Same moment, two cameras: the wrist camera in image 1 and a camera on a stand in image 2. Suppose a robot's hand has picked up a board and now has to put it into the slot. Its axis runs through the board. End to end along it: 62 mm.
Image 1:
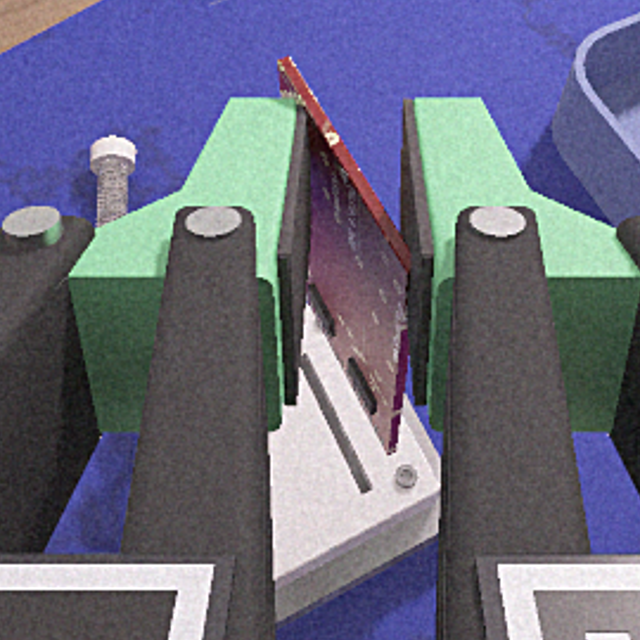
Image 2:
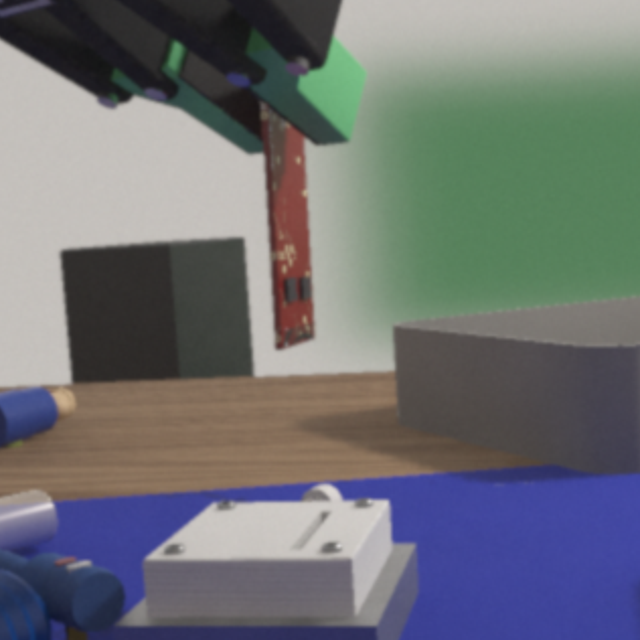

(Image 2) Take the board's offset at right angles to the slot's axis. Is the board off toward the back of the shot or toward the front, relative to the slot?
Toward the front
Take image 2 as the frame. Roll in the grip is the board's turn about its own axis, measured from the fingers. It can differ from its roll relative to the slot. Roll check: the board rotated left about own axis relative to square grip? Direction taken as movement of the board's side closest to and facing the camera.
No
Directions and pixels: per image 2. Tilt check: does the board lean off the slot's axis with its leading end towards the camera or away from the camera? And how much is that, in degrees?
2° towards
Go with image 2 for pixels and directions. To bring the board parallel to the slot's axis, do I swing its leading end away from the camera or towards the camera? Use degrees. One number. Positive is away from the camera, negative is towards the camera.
2
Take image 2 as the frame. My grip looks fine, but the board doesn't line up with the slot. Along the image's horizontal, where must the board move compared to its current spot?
To the right of it.
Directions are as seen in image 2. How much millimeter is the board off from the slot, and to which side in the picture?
0.7 mm to the left
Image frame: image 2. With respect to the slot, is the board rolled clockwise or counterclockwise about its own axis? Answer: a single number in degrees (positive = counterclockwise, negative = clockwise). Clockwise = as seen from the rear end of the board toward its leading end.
0
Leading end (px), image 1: (347, 369)
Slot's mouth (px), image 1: (333, 420)
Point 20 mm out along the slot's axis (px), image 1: (332, 390)
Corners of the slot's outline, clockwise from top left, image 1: (295, 357), (306, 352), (373, 488), (361, 495)
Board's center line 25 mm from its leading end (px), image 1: (345, 303)
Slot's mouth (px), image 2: (311, 529)
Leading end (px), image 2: (296, 344)
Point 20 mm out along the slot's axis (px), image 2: (306, 445)
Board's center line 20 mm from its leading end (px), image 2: (291, 255)
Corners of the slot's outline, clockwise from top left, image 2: (321, 511), (332, 511), (301, 549), (288, 549)
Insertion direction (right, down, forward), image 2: [0.05, 0.99, 0.13]
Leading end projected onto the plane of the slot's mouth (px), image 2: (309, 535)
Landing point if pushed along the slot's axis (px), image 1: (345, 440)
